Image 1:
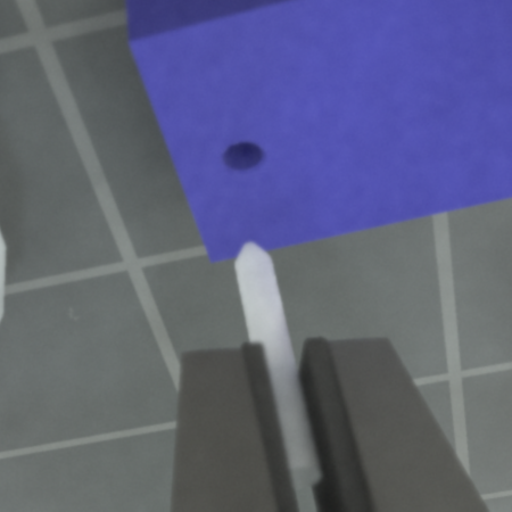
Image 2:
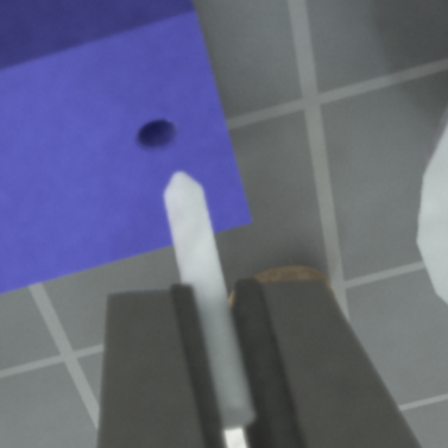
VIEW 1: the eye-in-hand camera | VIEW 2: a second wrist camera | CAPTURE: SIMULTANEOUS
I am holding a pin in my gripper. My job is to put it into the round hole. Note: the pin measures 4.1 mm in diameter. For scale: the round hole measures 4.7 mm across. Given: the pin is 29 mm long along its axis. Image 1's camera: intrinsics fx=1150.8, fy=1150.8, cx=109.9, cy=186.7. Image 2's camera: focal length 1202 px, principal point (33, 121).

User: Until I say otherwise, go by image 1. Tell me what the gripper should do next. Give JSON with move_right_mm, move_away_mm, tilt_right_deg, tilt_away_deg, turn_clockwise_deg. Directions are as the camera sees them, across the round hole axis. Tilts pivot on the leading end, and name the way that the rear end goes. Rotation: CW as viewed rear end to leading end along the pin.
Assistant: {"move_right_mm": 0.8, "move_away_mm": -4.0, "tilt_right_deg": -3, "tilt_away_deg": 0, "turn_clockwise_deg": 0}
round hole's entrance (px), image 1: (243, 158)
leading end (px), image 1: (249, 246)
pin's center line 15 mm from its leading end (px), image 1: (273, 354)
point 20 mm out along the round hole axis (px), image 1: (264, 293)
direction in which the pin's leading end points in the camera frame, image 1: [-0.08, -0.72, 0.69]
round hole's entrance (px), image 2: (157, 135)
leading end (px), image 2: (179, 176)
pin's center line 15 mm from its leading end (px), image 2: (204, 289)
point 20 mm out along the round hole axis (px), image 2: (195, 273)
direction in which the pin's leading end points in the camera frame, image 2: [-0.08, -0.72, 0.69]
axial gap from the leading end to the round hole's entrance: 10.0 mm
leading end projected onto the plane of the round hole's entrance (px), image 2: (161, 110)
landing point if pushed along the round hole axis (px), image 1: (239, 183)
